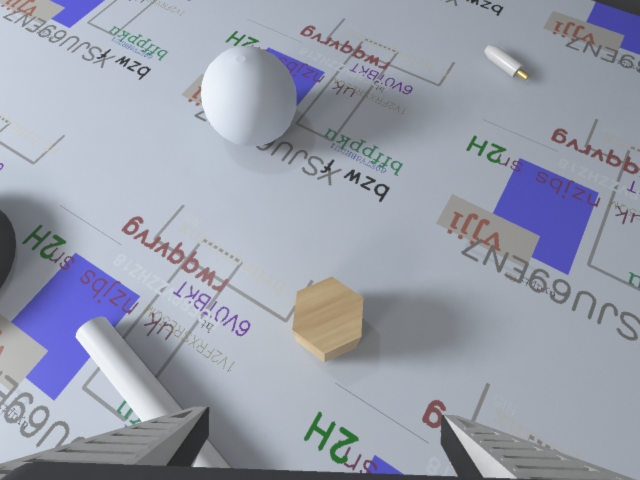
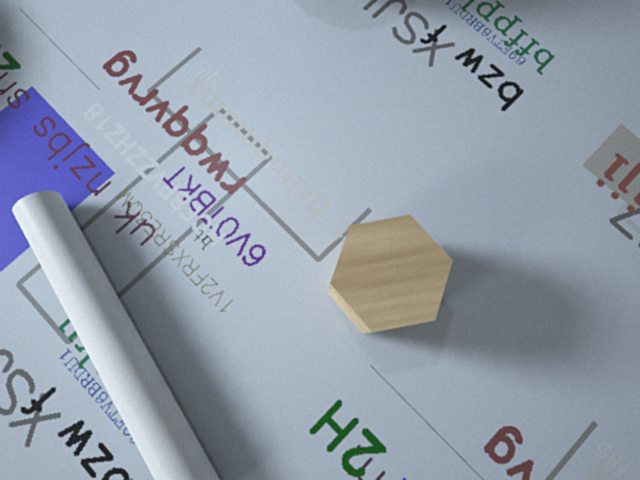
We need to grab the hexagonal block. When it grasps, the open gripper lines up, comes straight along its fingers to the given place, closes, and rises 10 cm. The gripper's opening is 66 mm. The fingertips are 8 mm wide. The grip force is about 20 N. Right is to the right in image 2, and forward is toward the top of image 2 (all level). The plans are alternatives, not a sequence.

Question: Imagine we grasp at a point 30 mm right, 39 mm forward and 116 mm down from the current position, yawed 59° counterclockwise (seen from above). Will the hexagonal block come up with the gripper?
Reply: No

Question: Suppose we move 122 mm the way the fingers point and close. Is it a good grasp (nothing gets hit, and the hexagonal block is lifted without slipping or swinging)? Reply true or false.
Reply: true

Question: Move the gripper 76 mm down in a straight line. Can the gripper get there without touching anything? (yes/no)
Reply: yes

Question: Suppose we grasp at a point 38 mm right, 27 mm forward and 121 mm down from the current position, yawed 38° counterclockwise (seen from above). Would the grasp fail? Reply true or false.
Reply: true

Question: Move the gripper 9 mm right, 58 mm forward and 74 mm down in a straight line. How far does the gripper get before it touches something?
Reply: All the way

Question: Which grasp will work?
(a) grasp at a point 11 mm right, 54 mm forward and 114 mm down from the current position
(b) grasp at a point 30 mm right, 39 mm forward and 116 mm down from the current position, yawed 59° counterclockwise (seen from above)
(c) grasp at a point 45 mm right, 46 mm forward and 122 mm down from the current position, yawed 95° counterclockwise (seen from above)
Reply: (a)

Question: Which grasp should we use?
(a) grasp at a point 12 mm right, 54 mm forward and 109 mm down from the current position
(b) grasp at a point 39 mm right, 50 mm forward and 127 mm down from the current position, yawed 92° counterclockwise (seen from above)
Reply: (a)

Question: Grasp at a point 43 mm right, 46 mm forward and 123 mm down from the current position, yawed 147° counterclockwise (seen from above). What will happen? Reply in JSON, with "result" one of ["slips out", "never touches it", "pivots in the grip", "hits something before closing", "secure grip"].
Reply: {"result": "hits something before closing"}

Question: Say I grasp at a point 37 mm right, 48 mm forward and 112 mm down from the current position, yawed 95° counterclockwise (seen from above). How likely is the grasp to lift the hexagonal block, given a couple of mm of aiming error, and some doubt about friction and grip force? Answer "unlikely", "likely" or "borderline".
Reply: unlikely

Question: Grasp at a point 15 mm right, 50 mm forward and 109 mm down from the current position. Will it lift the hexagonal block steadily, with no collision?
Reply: Yes
